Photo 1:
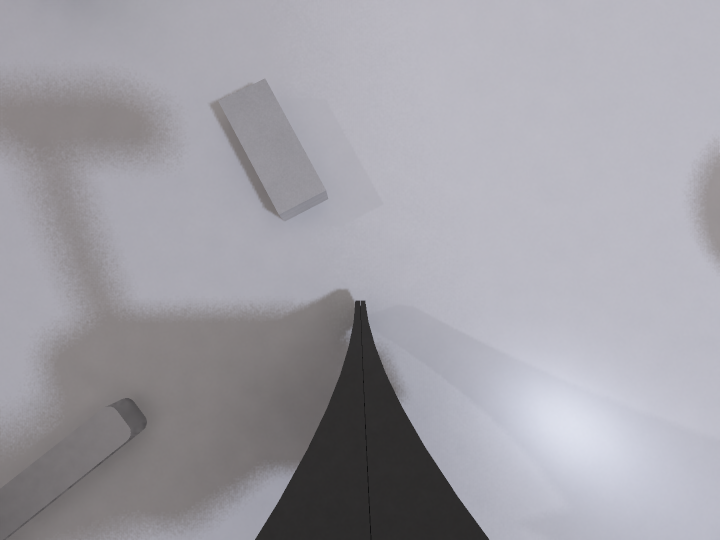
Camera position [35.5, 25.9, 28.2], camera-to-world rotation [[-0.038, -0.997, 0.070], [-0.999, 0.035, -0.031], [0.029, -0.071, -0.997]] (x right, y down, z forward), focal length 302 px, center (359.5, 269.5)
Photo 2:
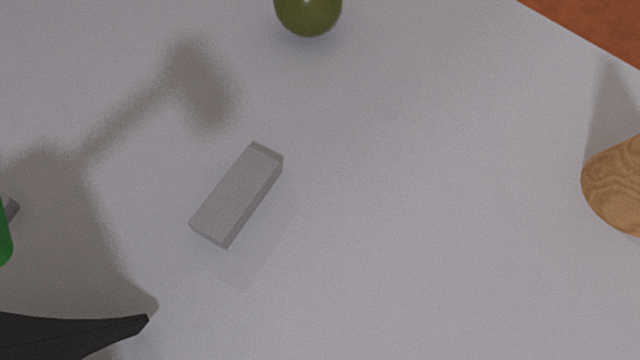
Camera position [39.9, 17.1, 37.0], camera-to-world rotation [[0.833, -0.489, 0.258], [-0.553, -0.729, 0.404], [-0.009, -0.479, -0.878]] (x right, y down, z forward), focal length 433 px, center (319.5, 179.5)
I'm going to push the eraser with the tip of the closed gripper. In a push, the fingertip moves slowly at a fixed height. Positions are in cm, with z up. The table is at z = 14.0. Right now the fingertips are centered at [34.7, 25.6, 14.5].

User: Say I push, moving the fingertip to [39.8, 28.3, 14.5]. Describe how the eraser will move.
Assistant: It slides along with almost no turn.
